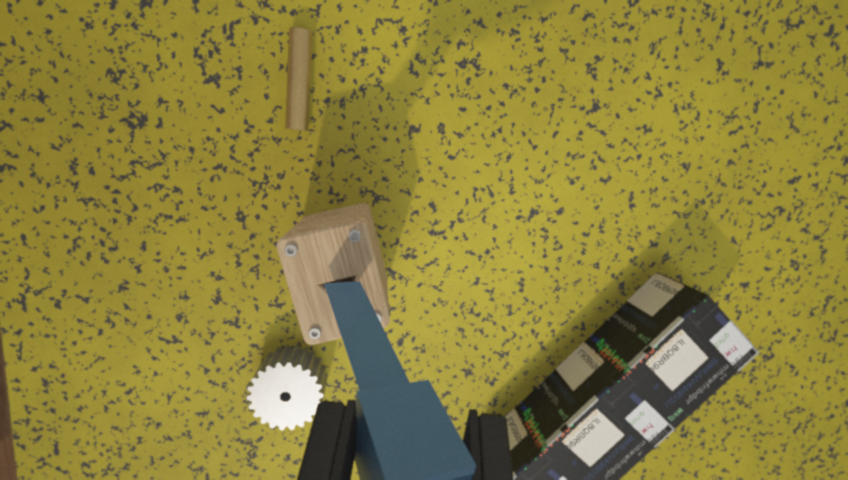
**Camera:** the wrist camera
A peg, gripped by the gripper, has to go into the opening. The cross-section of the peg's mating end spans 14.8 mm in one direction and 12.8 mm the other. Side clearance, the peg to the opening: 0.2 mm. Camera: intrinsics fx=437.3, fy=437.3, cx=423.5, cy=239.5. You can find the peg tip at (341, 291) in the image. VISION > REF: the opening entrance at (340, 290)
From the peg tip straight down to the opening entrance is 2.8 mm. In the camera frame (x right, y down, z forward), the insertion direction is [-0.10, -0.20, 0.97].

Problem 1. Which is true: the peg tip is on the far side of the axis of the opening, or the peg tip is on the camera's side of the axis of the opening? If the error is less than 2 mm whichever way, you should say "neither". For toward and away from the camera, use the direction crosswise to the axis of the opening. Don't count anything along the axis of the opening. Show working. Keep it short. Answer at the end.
Tip at (341, 291), opening at (340, 290)
Gap along the axis ≈ 2.8 mm
Pushed straight in, it lands at (342, 289)
Its miss has a component of 1.3 px towards the camera
Scale that way ≈ 2.31 px/mm
Offset = 1.3 / 2.31 = 0.6 mm
Answer: neither
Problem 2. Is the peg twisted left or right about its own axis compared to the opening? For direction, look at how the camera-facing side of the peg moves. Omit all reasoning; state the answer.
right
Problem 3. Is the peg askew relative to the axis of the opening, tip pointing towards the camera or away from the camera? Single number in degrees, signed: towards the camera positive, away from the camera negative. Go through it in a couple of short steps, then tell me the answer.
Tip at (341, 291)
50 mm back along its center line: (372, 368)
If it were straight, that would be at (327, 345)
The difference has a component of 16.9 px away from the camera
At about 3.07 px/mm, that's 16.9 / 3.07 = 5.5 mm
Its rear end leans asin(5.5 / 50) = 6° that way, so its tip points towards the camera
Answer: 6
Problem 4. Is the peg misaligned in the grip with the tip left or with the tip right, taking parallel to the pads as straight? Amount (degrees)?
22° left
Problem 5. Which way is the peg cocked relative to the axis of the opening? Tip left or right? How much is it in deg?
18° left
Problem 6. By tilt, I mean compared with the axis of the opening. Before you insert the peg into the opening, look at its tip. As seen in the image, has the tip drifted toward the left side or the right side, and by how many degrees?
The left side, 18 degrees
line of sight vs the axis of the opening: 19°
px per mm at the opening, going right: 2.4
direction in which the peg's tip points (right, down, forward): [-0.35, -0.38, 0.86]
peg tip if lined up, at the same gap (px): (339, 292)
